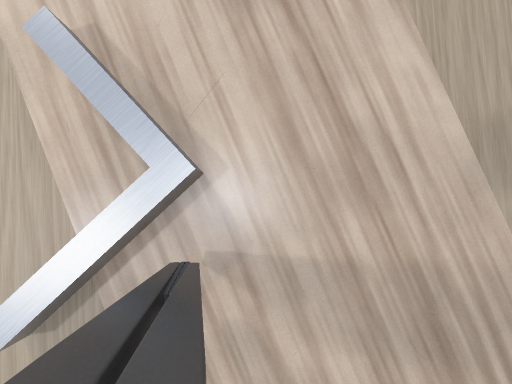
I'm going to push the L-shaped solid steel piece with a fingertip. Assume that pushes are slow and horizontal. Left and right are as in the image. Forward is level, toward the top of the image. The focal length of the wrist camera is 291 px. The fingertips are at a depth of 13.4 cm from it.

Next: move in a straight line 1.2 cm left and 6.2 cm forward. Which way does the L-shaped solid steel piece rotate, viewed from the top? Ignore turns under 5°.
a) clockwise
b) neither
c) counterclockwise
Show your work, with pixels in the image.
The push goes from (186, 267) to (161, 134).
In the image, it goes mostly up.
The center of mass is at (101, 179). Projected to the push's height, it's at (95, 178).
The push's line passes right of the center of mass.
Pushing up, right of the center of mass, turns it counterclockwise.
Answer: c
